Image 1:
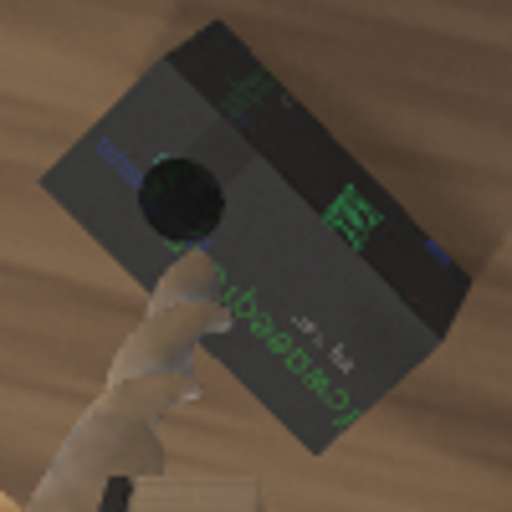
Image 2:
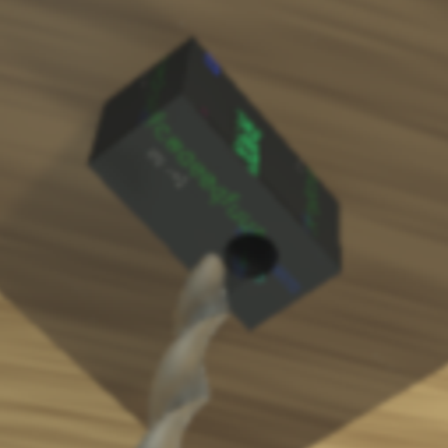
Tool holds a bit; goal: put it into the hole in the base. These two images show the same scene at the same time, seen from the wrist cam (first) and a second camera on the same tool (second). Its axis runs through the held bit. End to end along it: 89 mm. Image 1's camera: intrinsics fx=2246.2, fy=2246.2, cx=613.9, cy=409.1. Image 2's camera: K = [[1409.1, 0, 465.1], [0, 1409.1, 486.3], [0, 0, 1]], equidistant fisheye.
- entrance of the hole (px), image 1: (181, 200)
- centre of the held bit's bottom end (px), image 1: (203, 287)
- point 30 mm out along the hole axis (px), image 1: (100, 277)
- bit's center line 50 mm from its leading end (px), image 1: (113, 461)
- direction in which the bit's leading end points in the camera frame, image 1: [-0.02, -0.34, 0.94]
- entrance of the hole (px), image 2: (250, 256)
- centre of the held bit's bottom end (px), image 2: (213, 276)
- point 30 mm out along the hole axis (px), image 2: (244, 360)
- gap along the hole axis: 15 mm
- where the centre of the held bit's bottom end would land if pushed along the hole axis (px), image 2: (217, 227)
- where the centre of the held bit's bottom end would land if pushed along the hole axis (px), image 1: (238, 248)

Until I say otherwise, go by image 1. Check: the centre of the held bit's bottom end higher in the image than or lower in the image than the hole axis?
lower

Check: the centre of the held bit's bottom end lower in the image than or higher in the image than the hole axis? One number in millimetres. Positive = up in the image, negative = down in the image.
-5

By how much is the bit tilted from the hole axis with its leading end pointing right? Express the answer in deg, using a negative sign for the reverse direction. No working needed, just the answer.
-6.0

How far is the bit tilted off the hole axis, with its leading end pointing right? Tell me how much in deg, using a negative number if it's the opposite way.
-6.0

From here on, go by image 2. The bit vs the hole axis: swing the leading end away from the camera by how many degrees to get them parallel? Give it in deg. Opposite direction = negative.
-0.2
